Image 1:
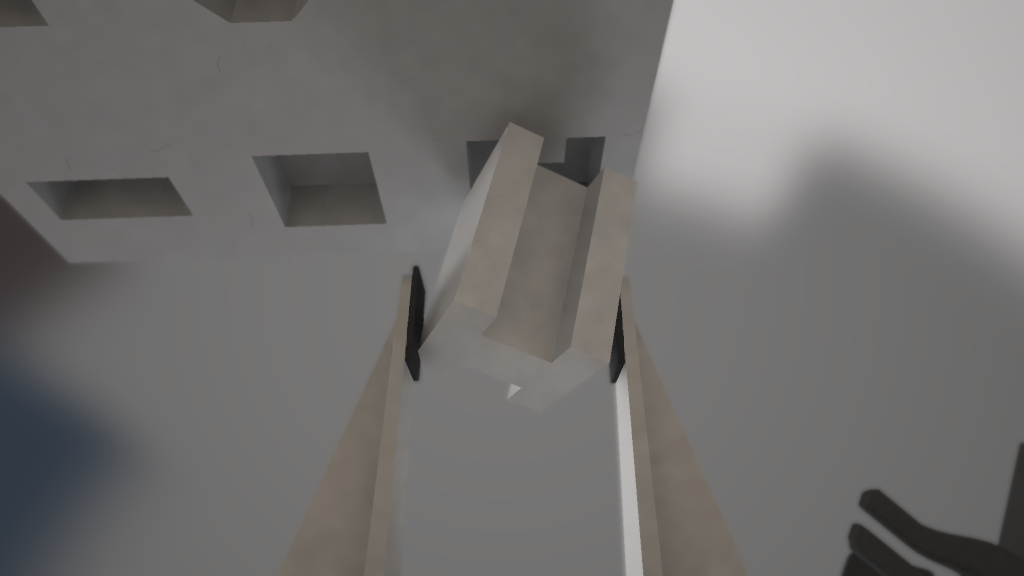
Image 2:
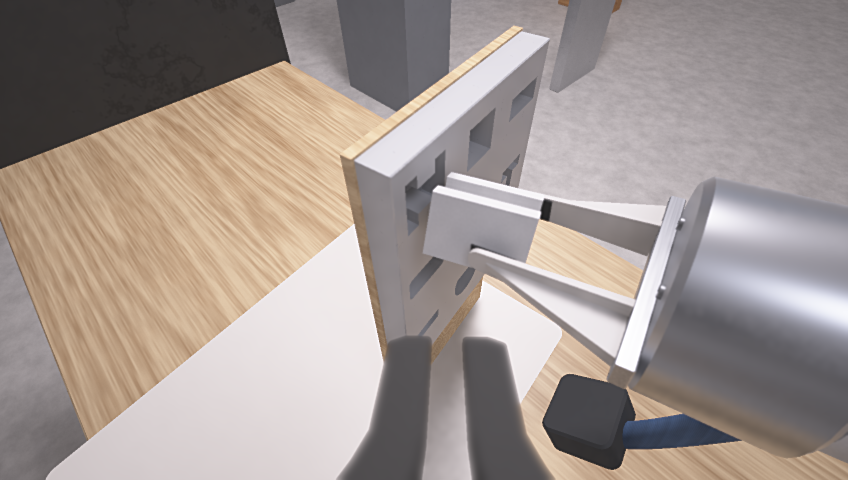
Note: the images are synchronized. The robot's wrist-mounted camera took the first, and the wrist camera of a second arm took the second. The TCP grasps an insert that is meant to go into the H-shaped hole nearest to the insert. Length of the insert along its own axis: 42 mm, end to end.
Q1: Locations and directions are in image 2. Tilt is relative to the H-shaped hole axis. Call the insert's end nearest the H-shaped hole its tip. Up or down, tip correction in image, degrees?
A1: Up 10°
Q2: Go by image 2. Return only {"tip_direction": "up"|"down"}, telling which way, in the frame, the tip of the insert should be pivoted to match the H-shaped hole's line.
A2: {"tip_direction": "up"}
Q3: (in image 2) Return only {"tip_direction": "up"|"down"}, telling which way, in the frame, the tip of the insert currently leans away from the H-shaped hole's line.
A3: {"tip_direction": "down"}
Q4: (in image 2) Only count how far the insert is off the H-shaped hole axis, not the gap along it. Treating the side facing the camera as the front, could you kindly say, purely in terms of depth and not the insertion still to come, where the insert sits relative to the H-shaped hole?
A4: Behind it
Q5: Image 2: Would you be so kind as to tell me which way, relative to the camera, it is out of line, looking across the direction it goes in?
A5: Away from the camera
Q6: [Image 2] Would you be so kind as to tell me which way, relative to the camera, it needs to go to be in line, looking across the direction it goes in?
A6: Toward the camera
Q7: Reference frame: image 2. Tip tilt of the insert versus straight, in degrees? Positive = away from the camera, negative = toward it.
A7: -11°
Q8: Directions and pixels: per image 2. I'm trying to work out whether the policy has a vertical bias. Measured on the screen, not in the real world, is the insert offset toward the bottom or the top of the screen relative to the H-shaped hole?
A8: Bottom
